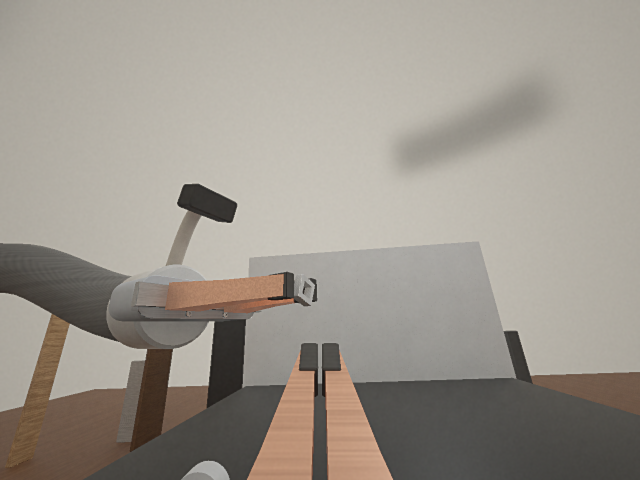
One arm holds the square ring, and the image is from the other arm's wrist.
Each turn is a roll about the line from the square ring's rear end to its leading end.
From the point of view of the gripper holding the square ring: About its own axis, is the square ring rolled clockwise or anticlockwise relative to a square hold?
anticlockwise
